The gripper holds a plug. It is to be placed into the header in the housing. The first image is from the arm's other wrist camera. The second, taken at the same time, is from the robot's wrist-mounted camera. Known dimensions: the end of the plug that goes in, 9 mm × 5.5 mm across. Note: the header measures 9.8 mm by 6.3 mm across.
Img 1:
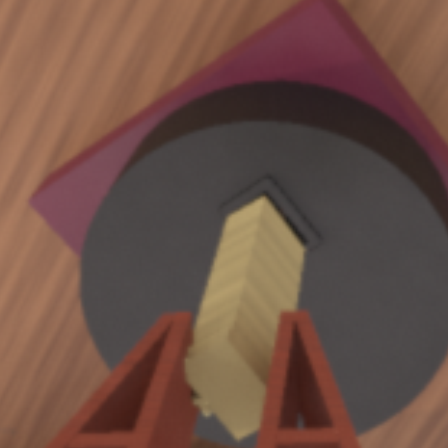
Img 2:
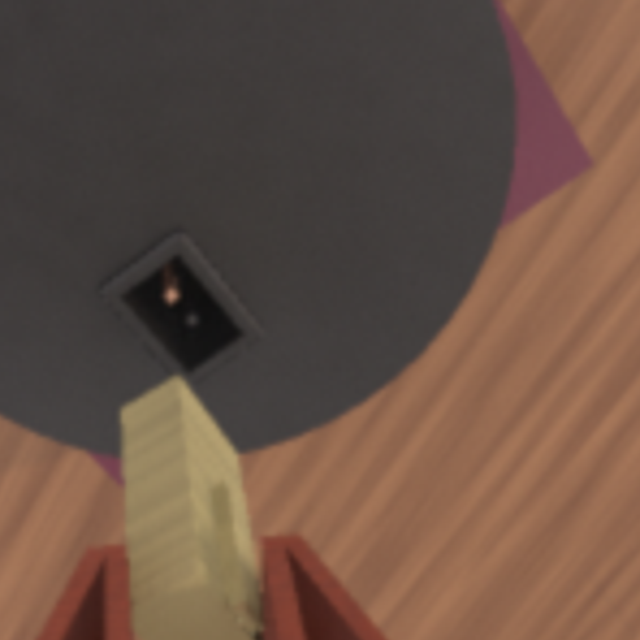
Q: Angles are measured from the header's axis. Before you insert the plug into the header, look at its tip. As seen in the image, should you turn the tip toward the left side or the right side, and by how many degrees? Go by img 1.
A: The right side, 2 degrees
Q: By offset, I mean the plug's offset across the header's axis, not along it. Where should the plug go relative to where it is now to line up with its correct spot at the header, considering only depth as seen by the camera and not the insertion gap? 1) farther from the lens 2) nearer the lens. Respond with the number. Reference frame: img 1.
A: 1
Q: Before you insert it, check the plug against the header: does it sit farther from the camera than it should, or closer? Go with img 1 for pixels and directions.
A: Closer
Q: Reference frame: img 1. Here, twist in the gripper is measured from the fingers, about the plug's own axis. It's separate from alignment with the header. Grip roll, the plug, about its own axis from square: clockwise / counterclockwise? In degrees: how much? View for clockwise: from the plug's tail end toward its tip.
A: 31° counterclockwise
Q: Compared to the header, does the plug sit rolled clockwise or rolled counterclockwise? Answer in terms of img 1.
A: clockwise
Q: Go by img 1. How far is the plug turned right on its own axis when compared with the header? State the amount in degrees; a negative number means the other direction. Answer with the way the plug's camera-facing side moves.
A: 4
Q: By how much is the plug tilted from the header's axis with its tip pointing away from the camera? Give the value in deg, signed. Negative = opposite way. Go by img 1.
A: -1
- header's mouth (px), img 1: (269, 228)
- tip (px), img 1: (266, 231)
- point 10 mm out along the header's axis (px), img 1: (258, 269)
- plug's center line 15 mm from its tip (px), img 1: (250, 306)
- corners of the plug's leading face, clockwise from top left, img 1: (228, 215), (264, 195), (304, 248), (268, 267)
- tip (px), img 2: (179, 430)
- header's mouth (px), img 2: (183, 315)
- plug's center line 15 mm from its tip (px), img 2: (190, 533)
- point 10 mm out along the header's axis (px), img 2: (193, 373)
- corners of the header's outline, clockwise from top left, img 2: (119, 296), (178, 252), (245, 334), (188, 375)
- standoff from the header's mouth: 9.8 mm
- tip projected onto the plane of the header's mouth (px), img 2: (171, 371)
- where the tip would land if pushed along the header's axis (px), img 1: (277, 193)
